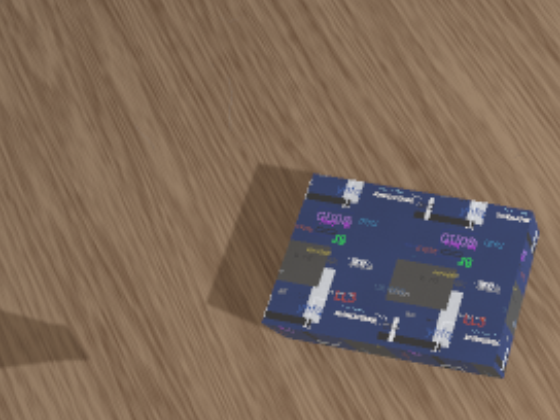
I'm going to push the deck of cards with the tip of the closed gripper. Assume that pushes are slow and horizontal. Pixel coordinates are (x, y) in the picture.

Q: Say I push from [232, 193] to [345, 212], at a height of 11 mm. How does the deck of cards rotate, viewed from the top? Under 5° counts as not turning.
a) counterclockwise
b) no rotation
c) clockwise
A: c
